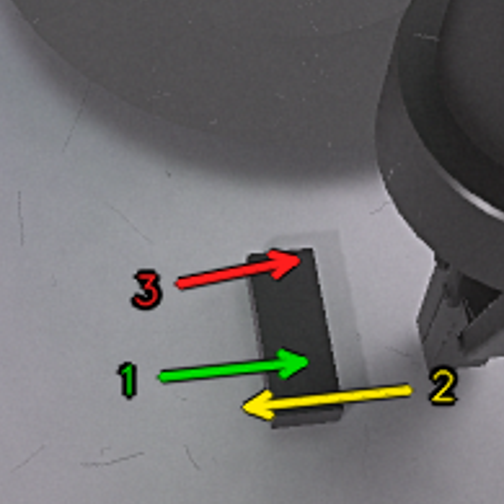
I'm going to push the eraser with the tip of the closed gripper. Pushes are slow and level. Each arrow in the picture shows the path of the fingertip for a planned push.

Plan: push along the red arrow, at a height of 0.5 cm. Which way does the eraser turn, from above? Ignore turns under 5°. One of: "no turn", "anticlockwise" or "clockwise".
clockwise
